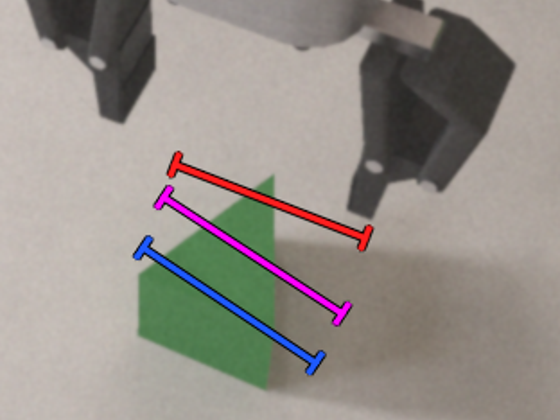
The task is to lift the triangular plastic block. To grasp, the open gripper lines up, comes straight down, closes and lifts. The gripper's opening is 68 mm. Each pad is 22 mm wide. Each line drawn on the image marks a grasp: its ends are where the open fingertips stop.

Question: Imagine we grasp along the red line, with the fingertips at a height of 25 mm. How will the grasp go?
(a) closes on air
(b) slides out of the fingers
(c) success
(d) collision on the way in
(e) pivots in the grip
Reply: c
